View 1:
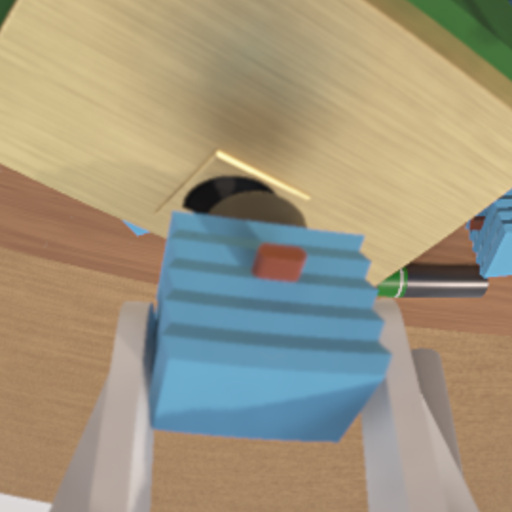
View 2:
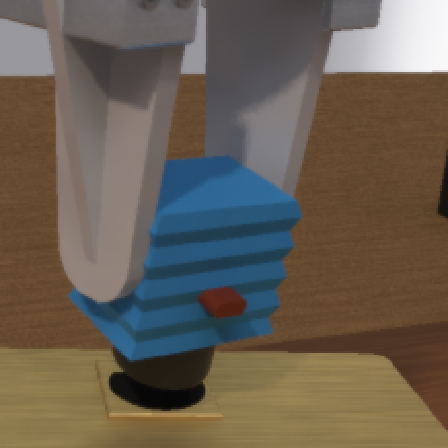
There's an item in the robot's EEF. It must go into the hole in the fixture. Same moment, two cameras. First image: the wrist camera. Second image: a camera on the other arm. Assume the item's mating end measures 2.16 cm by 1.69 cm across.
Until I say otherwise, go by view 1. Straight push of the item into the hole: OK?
No. Tilt the item's tail end 8° away from the camera, pivoting on its tip. Roll it 25° clockwise, as seen from its tail end. Shift the item 4.8 mm left and 4.5 mm away from the camera. Then slide it straight in.
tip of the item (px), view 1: (254, 228)
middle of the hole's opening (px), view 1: (231, 208)
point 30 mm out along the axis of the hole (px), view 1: (232, 326)
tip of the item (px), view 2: (160, 360)
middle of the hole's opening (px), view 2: (156, 385)
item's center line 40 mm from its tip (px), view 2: (195, 192)
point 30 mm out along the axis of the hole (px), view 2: (168, 260)
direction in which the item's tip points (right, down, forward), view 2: [-0.16, 0.93, 0.35]
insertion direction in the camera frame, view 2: [-0.07, 0.97, 0.25]
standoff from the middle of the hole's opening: 9.5 mm
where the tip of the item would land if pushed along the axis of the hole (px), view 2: (156, 400)
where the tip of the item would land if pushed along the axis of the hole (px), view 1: (253, 194)
